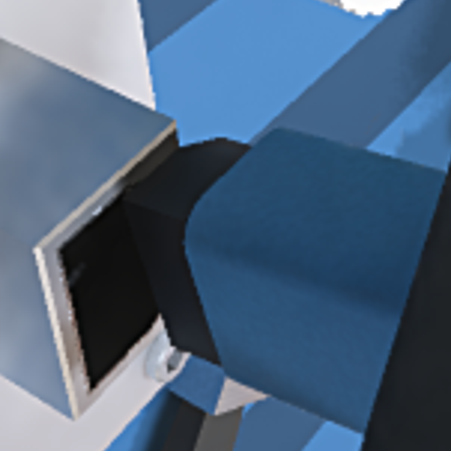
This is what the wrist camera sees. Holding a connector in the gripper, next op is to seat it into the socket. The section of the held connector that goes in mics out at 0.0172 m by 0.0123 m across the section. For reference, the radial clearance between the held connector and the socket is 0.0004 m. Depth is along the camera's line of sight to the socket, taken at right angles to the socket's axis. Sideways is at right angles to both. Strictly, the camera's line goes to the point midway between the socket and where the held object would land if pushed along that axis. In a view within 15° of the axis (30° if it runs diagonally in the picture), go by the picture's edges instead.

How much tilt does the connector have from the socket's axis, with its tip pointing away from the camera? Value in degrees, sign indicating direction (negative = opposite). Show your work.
If it were straight, the connector would be seen about 59° from end-on
It's seen about 49° from end-on
Its rear end leans 59 - 49 = 10° toward the camera, so its tip points away from the camera
Answer: +10
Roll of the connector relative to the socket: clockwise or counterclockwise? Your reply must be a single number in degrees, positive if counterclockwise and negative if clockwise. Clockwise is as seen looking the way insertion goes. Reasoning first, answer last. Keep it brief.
Across its tip, its midline runs from (144, 273) to (234, 186)
Matched to the socket, that would run from (145, 274) to (234, 185)
So it's rolled about 0°
Answer: 0
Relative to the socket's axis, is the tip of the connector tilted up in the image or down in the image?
Down
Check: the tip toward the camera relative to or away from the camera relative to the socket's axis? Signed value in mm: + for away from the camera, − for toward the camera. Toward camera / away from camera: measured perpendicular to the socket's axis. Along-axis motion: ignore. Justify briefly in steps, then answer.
Tip at (191, 228), socket at (128, 270)
Gap along the axis ≈ 1.8 mm
Pushed straight in, it lands at (177, 221)
Its miss has a component of 18.3 px away from the camera
Scale that way ≈ 5.74 px/mm
Offset = 18.3 / 5.74 = 3.2 mm
Answer: +3.2
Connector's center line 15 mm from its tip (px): (313, 270)
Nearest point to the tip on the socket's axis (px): (143, 278)
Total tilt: 11°
